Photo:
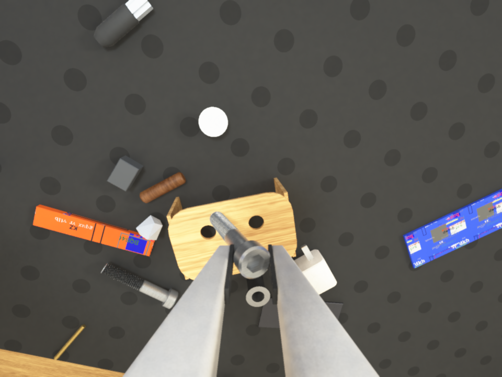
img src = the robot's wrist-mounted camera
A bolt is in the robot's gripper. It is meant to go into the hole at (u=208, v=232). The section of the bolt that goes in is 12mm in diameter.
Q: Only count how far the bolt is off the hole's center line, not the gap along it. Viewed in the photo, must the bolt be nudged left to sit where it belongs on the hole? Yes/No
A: Yes
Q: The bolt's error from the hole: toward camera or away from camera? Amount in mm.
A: Toward camera, 15.5 mm.
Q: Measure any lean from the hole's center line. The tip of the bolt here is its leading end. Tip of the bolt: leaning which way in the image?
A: Left
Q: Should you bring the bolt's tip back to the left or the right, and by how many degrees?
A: The right, 16°
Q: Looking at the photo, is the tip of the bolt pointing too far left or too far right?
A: It's pointing too far left.
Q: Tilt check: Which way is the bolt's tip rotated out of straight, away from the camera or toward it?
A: The tip is rotated 7° away from the camera.
